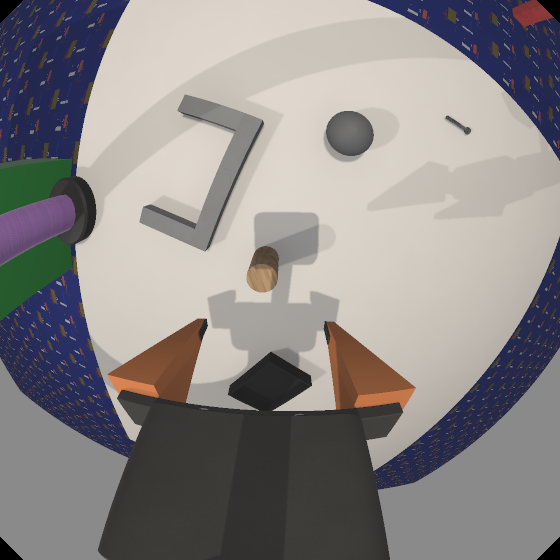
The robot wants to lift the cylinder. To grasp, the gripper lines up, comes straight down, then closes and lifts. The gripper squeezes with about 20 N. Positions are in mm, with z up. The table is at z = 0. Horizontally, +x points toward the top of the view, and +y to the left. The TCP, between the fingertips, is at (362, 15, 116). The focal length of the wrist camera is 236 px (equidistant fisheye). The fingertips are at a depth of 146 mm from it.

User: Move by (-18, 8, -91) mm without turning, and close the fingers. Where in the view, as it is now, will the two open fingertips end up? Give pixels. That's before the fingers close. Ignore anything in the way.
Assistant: (227, 283) and (301, 285)

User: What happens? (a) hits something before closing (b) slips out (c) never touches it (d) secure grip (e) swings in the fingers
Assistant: b

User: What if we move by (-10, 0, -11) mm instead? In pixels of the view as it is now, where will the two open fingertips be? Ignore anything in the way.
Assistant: (213, 324) and (320, 327)

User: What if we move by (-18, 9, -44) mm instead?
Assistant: (214, 308) and (303, 311)
